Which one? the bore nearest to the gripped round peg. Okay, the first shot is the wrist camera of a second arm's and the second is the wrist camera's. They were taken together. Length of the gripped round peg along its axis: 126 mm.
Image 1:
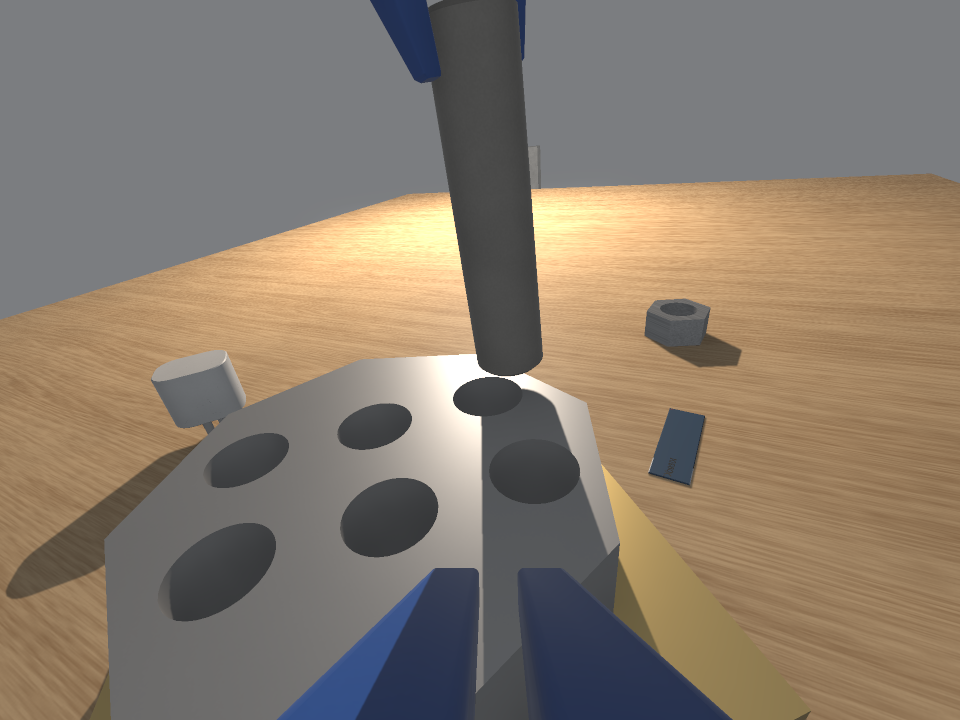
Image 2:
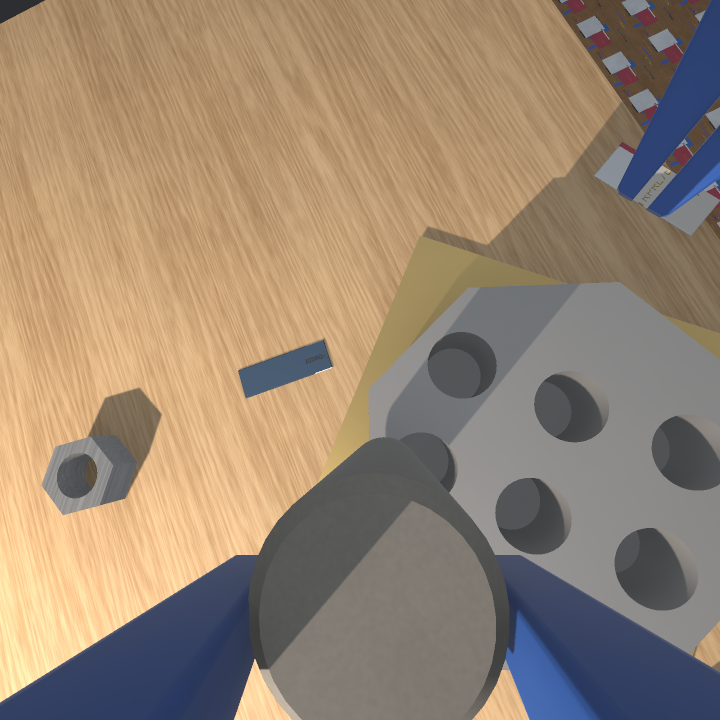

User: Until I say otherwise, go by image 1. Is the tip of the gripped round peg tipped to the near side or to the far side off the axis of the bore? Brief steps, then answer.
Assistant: If it were straight, the gripped round peg would be seen about 61° from end-on
It's seen about 59° from end-on
Its rear end leans 61 - 59 = 2° to the near side, so its tip points to the far side
Answer: far side
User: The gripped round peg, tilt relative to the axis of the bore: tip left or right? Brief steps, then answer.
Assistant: Tip at [510, 360]
50 mm back along its center line: [497, 252]
If it were straight, that would be at [502, 251]
The difference has a component of 5.2 px left
At about 2.54 px/mm, that's 5.2 / 2.54 = 2.0 mm
Its rear end leans asin(2.0 / 50) = 2° that way, so its tip points right
Answer: right
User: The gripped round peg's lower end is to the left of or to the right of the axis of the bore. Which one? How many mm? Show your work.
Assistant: Tip at [510, 360], bore at [487, 395]
Gap along the axis ≈ 10.0 mm
Pushed straight in, it lands at [511, 379]
Its miss has a component of 25.3 px right
Scale that way ≈ 2.21 px/mm
Offset = 25.3 / 2.21 = 11.4 mm
Answer: right, 11.4 mm
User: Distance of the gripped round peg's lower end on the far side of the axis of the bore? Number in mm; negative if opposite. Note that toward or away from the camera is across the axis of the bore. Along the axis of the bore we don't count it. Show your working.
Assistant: Tip at [510, 360], bore at [487, 395]
Gap along the axis ≈ 10.0 mm
Pushed straight in, it lands at [511, 379]
Its miss has a component of 13.5 px to the far side
Scale that way ≈ 1.2 px/mm
Offset = 13.5 / 1.2 = 11.2 mm
Answer: 11.2
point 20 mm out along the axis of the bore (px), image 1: [483, 355]
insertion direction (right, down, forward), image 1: [0.10, 0.87, 0.48]
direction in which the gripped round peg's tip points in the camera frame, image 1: [0.14, 0.85, 0.51]
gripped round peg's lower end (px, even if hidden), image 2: [384, 472]
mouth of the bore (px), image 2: [422, 467]
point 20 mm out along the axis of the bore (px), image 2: [423, 473]
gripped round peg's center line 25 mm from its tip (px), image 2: [384, 481]
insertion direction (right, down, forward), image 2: [0.12, 0.16, 0.98]
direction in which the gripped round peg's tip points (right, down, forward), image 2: [0.07, 0.16, 0.99]
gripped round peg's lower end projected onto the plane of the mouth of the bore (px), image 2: [386, 469]
